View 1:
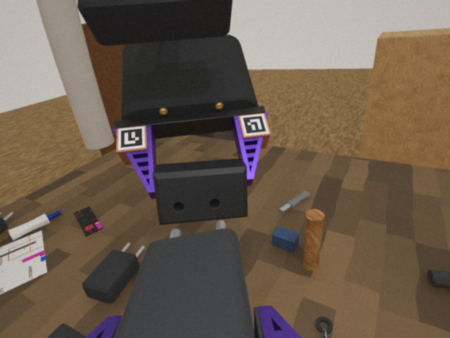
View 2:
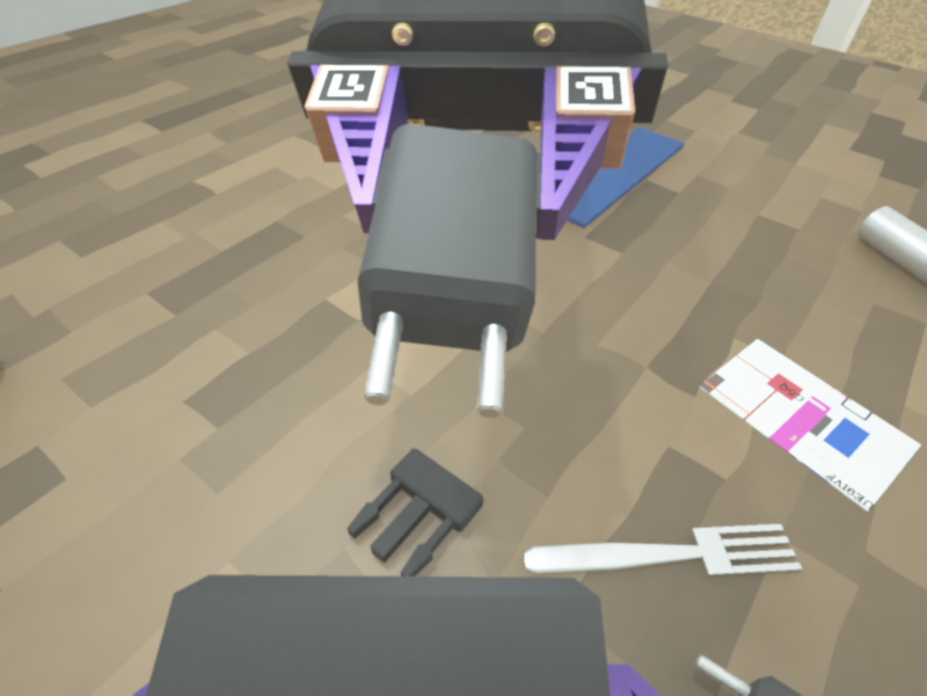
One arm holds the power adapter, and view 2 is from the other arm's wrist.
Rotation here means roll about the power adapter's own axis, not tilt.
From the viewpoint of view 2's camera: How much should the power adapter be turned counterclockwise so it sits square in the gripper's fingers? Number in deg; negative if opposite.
+8
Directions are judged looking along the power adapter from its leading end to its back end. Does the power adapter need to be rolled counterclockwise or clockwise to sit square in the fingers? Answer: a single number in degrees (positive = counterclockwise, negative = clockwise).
+8
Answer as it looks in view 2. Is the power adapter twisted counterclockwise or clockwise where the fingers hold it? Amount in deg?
8 deg clockwise
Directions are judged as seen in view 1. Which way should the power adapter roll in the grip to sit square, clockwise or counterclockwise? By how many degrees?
8 deg clockwise
